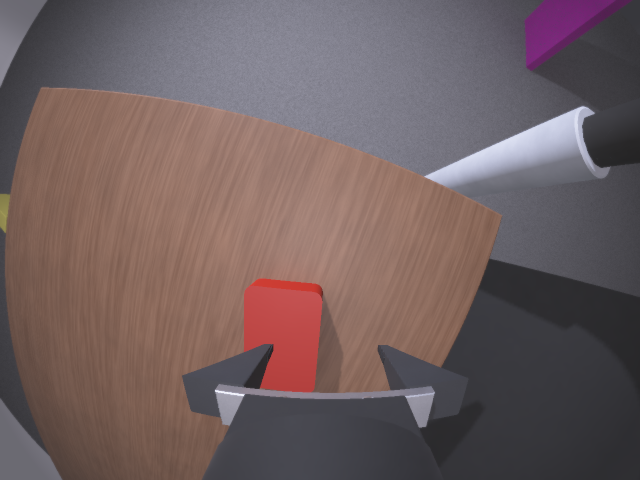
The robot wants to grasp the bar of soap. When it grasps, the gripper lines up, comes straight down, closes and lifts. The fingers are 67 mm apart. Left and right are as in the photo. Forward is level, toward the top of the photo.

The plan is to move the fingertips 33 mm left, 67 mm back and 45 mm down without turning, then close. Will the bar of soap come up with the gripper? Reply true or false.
false
